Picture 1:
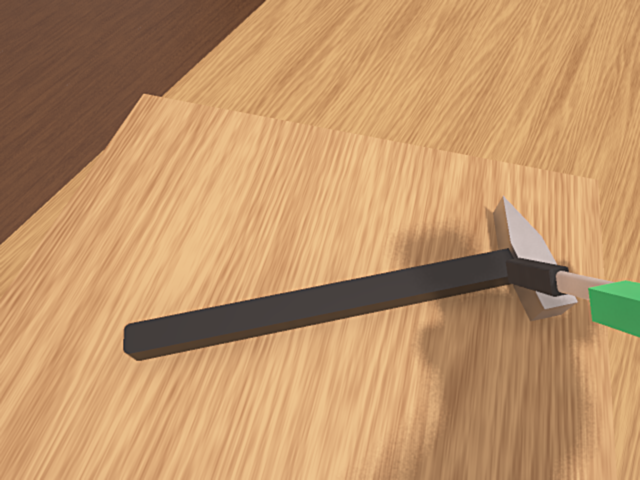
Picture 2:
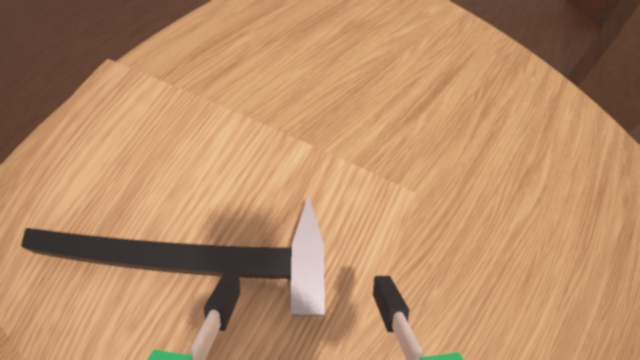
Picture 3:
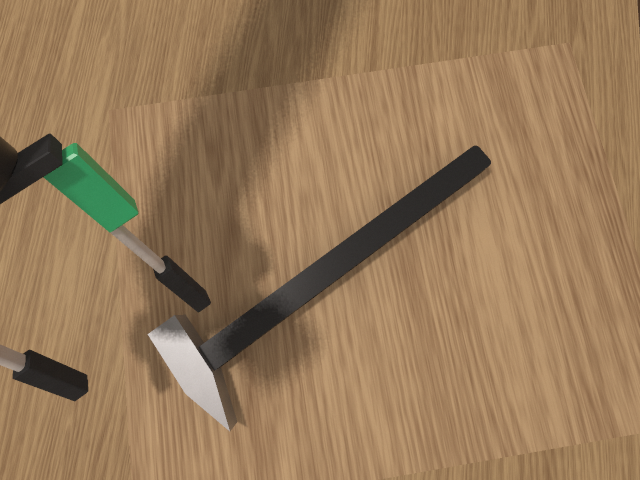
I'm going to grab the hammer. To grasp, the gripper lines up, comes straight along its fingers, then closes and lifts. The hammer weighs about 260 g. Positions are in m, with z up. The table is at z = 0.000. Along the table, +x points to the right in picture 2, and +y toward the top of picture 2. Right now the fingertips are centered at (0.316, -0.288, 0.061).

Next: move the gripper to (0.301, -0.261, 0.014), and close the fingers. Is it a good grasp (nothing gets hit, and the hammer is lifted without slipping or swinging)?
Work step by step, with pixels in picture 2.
Open fingertips: (235, 256) and (336, 258)
Their height above the table: 0.014 m
Way in: a finger hits the hammer at (232, 266).
Answer: No.
